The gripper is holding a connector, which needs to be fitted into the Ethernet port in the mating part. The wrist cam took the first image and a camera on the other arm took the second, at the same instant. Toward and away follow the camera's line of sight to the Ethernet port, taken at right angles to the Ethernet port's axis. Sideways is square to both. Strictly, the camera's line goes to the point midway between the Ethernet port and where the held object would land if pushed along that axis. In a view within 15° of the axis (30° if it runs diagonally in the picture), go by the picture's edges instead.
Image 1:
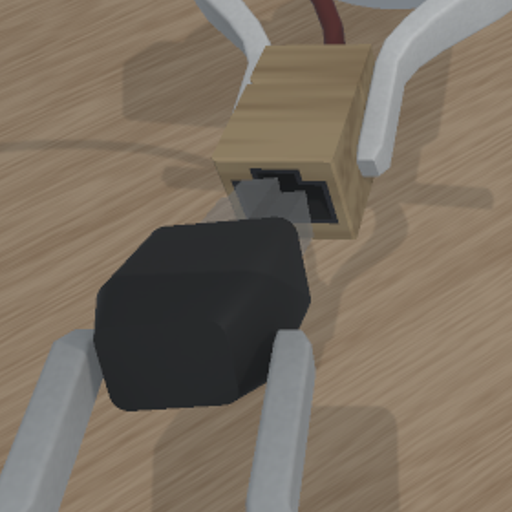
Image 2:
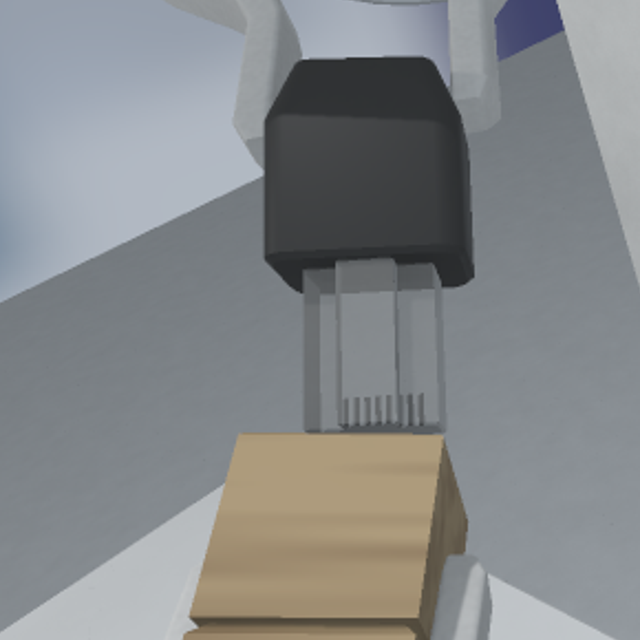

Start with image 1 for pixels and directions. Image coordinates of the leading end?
(268, 216)
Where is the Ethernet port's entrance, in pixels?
(285, 201)
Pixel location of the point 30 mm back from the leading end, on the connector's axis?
(185, 339)
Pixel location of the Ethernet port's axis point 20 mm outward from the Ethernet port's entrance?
(240, 322)
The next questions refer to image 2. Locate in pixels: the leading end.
(378, 433)
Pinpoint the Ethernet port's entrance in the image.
(362, 477)
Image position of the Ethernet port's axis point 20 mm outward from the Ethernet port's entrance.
(395, 300)
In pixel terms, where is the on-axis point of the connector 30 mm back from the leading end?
(371, 126)
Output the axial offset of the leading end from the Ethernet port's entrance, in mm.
3.8 mm
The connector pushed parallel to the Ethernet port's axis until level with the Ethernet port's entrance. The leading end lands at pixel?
(371, 470)
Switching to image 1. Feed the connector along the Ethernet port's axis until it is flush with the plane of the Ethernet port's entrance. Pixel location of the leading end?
(276, 195)
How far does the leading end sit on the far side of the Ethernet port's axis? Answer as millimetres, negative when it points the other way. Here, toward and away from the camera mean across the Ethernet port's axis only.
-0.6
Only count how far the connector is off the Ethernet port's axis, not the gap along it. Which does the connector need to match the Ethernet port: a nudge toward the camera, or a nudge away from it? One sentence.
It needs a nudge away from the camera.
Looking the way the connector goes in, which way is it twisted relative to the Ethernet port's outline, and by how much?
Counterclockwise, 3°
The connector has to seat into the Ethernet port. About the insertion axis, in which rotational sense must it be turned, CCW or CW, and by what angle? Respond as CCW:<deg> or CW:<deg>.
CW:3
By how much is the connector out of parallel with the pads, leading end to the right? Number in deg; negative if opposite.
5
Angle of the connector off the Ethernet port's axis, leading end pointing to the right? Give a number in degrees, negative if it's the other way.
6
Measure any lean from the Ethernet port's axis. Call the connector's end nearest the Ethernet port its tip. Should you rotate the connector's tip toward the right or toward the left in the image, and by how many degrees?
Toward the left, 6°
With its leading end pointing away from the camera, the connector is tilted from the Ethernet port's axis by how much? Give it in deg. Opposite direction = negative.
23
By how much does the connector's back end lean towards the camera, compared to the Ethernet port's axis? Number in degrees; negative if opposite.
23
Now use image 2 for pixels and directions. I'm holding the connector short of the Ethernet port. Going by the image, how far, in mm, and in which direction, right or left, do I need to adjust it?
0.7 mm, left
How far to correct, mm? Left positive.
0.7 mm
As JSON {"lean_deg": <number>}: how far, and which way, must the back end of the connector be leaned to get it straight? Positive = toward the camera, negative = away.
{"lean_deg": -21}
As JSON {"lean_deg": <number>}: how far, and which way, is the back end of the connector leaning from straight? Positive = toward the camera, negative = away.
{"lean_deg": 21}
